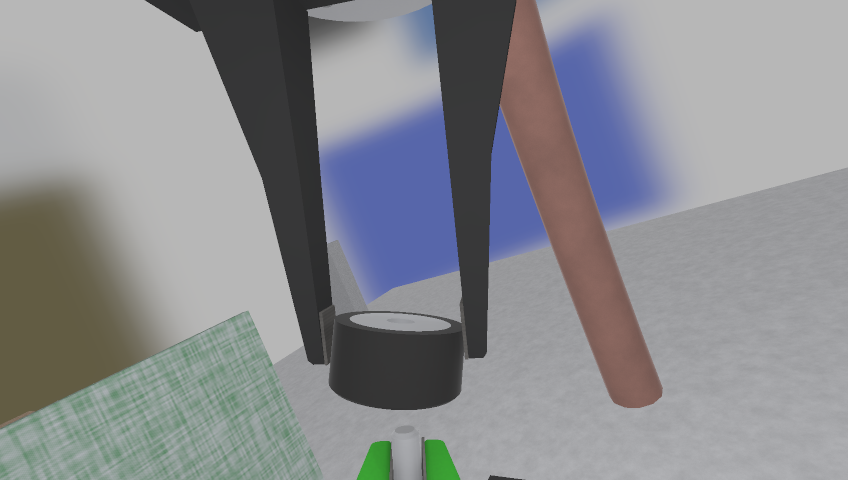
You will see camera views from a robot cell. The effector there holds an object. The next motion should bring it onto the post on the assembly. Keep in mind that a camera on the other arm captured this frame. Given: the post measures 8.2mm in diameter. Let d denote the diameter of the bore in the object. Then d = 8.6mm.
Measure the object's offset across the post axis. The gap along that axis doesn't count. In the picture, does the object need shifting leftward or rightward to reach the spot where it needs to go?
It needs shifting rightward.
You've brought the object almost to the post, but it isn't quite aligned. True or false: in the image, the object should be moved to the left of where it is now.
False
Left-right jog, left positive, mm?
-1.8 mm
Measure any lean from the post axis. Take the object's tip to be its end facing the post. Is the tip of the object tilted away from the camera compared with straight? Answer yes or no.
yes
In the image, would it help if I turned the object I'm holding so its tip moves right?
Yes
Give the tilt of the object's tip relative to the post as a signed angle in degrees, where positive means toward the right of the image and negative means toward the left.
-9°
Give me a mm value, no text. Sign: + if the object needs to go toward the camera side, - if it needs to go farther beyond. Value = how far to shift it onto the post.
3.0
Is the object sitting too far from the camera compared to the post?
Yes
